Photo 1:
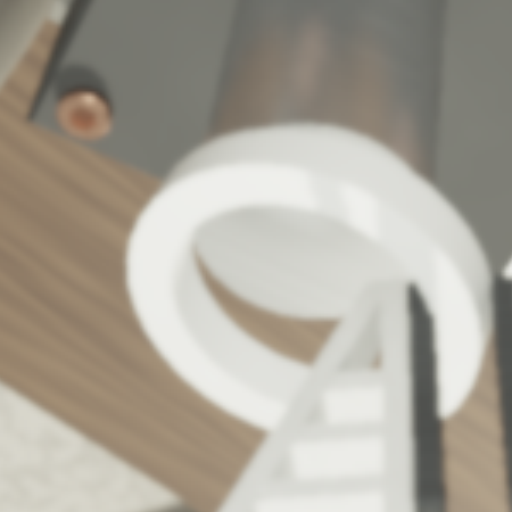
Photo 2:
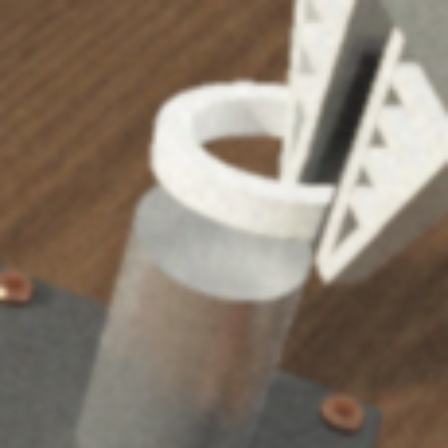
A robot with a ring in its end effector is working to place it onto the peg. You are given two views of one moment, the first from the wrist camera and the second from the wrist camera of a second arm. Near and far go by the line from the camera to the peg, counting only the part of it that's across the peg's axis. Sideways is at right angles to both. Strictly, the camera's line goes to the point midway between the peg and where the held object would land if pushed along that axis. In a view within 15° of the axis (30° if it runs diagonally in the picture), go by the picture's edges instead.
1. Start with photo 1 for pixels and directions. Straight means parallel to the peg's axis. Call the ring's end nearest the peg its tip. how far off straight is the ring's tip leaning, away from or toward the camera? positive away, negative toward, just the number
-4°

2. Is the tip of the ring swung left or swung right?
It's swung right.

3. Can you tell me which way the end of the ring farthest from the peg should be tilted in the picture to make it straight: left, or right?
Right

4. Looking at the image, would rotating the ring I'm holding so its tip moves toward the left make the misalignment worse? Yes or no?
No

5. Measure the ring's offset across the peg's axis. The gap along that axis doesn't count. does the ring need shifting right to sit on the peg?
no

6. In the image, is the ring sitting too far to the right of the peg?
Yes

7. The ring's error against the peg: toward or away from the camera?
Toward
